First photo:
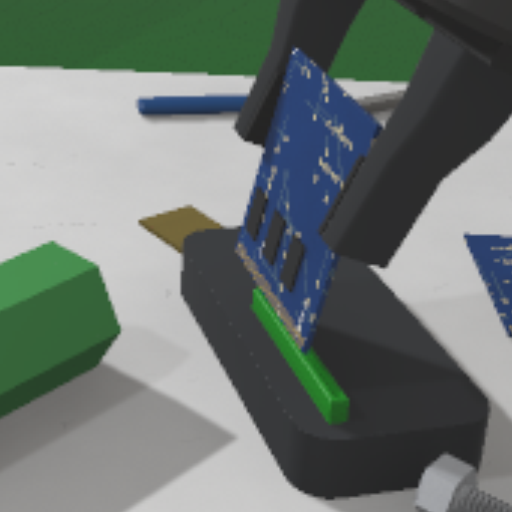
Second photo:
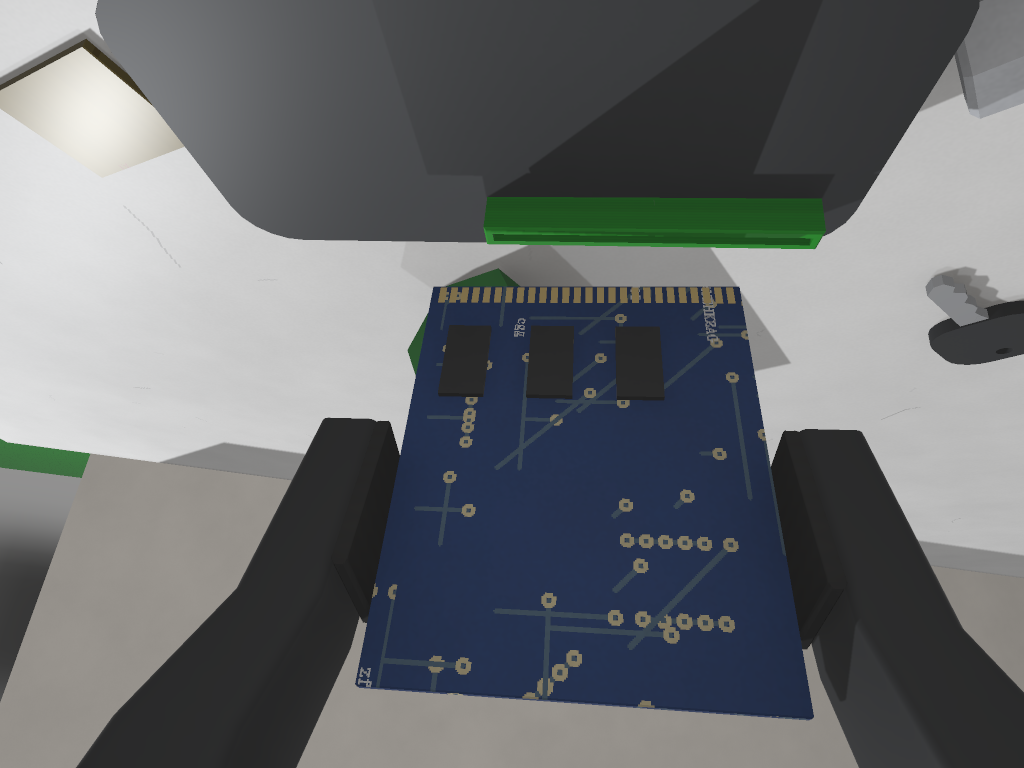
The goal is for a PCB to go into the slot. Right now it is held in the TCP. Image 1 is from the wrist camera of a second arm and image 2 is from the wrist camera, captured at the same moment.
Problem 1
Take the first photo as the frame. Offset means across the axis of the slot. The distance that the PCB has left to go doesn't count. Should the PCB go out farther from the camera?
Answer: No
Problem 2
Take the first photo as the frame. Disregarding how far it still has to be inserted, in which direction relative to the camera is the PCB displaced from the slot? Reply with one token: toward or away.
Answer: away
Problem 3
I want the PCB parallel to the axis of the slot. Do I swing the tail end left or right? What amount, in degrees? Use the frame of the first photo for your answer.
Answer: 11 degrees left
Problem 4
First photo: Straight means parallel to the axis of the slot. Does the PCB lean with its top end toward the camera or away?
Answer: away
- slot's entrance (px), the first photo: (297, 339)
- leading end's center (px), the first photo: (268, 298)
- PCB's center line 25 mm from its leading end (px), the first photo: (292, 221)
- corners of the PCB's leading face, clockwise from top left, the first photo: (235, 251), (240, 251), (306, 352), (301, 352)
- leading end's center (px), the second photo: (582, 288)
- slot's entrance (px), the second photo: (647, 239)
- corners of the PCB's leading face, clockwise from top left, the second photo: (437, 285), (735, 285), (733, 292), (438, 291)
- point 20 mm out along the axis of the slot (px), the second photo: (647, 342)
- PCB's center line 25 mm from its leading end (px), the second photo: (580, 408)
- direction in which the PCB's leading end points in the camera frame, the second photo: [0.08, -0.83, 0.56]
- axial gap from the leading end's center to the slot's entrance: 7 mm
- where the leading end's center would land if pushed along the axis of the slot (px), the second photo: (584, 255)
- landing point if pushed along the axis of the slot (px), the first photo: (266, 320)
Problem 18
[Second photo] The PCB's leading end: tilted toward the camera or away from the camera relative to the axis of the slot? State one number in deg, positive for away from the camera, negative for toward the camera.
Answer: +11
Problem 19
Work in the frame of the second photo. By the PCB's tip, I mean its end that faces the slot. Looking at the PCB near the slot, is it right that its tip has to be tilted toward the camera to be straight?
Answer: Yes
